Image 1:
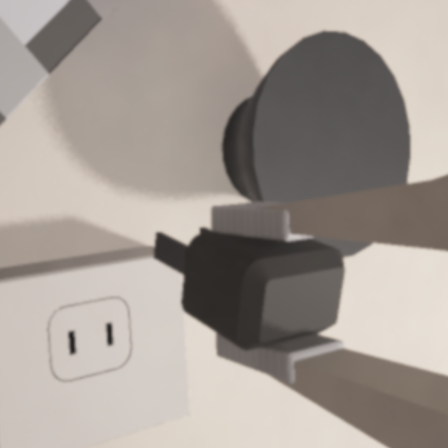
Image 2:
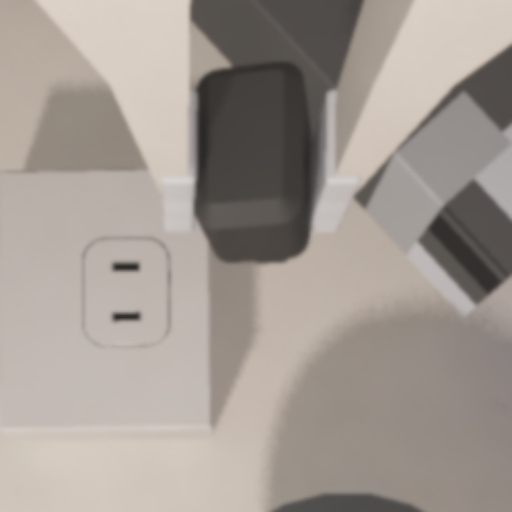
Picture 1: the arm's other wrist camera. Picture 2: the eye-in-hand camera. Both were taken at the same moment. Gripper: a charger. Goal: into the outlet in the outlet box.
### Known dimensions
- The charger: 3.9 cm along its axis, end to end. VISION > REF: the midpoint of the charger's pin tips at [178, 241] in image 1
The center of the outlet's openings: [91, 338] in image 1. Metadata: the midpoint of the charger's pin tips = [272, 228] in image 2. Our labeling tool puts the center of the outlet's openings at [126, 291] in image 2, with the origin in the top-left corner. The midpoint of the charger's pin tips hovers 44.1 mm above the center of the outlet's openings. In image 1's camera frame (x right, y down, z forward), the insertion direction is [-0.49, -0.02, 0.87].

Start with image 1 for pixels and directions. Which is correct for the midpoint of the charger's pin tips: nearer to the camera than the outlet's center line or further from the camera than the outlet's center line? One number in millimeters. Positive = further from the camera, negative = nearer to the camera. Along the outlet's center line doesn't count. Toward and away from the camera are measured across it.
-11.4
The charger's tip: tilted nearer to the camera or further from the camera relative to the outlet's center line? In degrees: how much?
5 degrees nearer
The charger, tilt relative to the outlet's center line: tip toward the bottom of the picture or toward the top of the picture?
Up
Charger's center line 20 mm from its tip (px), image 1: [235, 270]
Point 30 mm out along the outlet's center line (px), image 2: [116, 249]
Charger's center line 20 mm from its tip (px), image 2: [260, 187]
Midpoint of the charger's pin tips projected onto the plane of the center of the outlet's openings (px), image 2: [254, 295]
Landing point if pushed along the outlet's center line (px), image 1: [88, 228]
